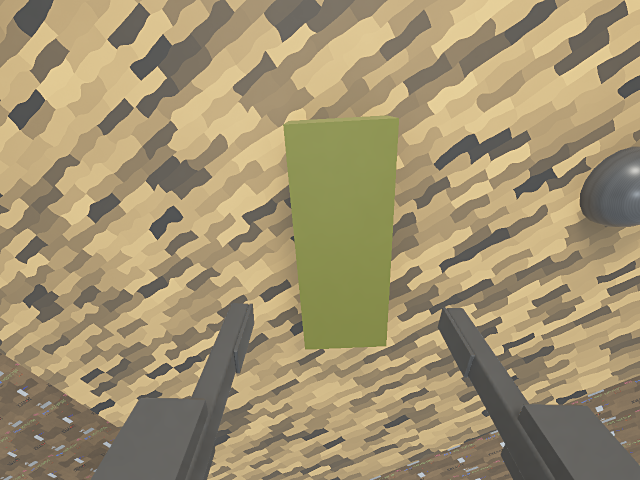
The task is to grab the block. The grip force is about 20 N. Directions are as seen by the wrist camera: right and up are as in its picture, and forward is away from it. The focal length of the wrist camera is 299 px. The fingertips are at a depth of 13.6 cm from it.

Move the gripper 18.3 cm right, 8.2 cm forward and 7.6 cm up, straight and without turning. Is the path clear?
No.

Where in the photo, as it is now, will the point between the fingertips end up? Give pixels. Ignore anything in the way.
(587, 182)
